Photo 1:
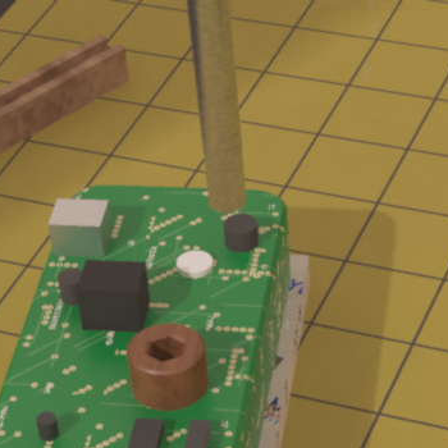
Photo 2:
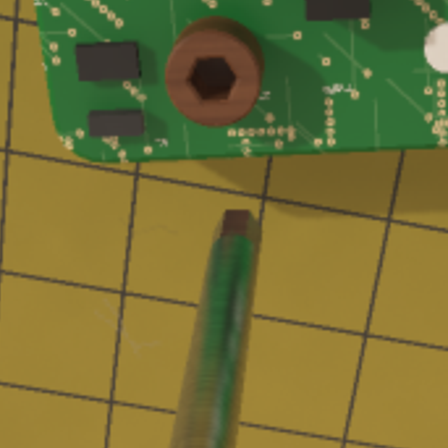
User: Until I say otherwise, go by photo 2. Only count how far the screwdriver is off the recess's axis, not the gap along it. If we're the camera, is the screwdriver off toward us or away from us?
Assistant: away from us
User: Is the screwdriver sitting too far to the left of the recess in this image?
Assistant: No
